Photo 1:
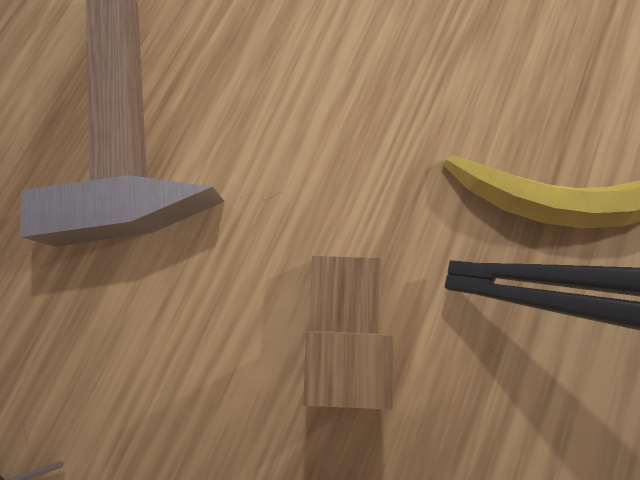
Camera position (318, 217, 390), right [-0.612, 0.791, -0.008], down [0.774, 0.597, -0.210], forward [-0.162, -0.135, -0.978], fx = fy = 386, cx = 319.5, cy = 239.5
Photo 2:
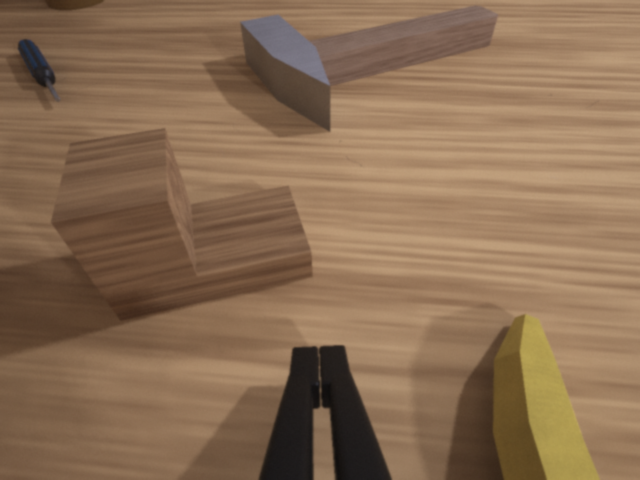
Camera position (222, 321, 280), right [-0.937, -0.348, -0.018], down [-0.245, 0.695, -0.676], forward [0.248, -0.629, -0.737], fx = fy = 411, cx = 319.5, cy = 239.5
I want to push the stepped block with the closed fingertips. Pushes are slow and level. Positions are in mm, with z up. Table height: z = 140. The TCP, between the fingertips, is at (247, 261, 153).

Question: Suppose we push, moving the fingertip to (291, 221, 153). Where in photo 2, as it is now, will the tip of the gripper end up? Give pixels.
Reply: (254, 240)

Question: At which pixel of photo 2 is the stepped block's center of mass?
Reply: (175, 230)

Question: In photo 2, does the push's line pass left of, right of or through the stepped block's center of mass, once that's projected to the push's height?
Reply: Right of it

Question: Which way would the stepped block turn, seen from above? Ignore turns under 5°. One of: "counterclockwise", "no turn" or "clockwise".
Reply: counterclockwise
